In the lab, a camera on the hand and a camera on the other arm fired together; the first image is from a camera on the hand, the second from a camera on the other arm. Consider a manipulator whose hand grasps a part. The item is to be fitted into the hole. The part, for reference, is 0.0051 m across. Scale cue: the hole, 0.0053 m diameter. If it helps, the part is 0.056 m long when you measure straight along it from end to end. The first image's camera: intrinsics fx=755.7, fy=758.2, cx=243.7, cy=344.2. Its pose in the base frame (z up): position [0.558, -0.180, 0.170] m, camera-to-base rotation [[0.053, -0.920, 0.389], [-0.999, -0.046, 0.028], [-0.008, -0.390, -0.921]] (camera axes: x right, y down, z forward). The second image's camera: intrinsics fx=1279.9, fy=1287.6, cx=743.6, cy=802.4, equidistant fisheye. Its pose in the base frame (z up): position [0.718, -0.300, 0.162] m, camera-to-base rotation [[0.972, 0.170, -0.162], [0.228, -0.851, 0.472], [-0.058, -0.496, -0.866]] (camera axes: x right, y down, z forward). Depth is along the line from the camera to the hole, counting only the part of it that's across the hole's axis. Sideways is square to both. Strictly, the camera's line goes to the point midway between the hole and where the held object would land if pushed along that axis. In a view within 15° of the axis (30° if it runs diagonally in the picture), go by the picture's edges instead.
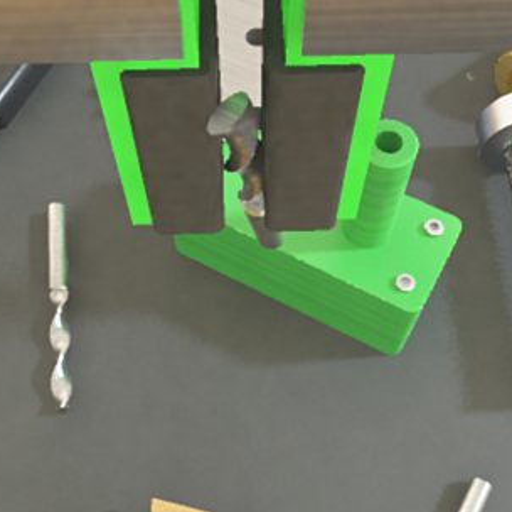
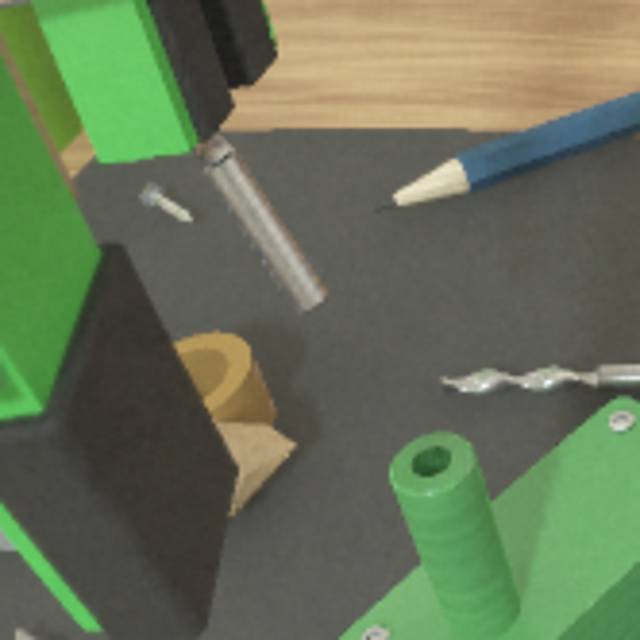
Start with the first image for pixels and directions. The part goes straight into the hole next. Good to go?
Not yet. Swing the part's tail end 2° to the right and 20° further from the camera, pivoting on its leading end. Move the part 17.5 mm to the right and 27.9 mm further from the camera. Then push it straight in.
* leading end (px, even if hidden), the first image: (271, 235)
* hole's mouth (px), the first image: (389, 142)
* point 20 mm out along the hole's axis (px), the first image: (409, 63)
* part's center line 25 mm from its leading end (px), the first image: (258, 196)
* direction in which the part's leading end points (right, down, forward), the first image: [0.11, 0.06, 0.99]
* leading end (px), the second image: (313, 305)
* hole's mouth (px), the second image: (431, 461)
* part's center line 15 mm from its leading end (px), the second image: (256, 218)
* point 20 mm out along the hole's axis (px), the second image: (390, 339)
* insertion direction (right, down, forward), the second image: [0.06, 0.50, 0.87]
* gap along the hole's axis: 6.9 mm
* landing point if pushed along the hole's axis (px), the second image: (327, 342)
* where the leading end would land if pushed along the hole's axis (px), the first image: (270, 255)
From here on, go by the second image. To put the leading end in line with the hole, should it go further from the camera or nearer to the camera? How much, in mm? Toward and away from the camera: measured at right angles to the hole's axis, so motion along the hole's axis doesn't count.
32.1 mm nearer
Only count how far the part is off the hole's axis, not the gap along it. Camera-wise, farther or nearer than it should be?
Farther
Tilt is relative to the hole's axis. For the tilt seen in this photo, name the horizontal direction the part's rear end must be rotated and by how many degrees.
Right, 13°
